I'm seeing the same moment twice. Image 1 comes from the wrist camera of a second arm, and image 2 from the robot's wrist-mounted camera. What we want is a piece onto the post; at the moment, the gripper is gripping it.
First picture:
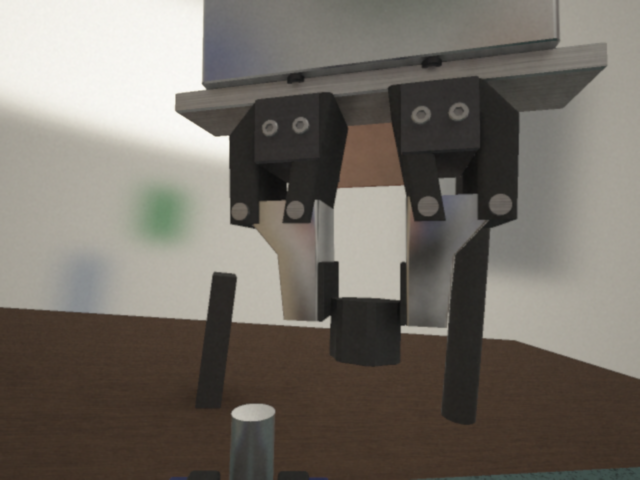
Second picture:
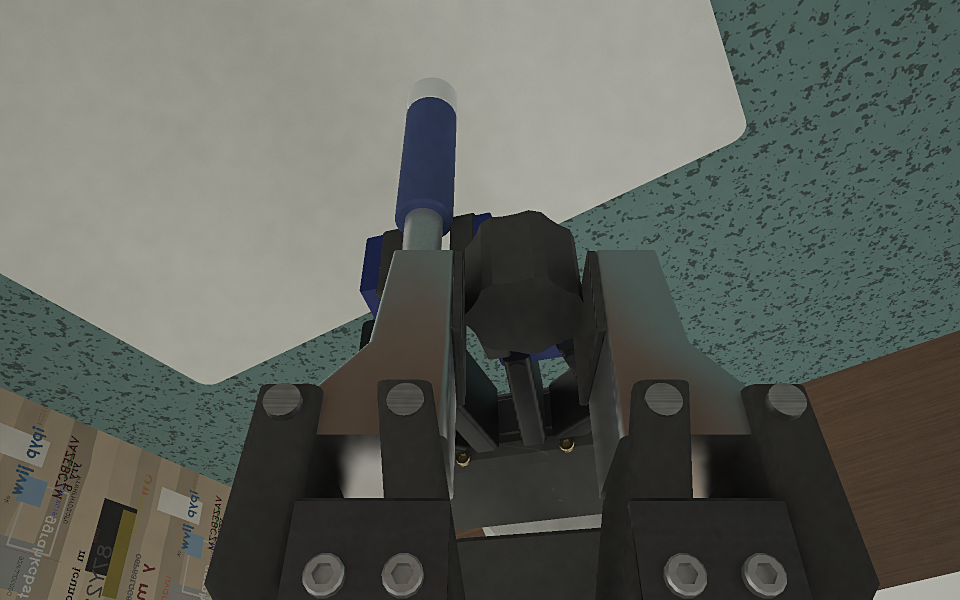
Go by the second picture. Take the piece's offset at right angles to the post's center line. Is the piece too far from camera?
No
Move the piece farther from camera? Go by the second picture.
Yes
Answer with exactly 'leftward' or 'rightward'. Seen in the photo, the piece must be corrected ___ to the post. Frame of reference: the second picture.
leftward
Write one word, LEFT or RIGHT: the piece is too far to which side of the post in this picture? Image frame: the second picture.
RIGHT
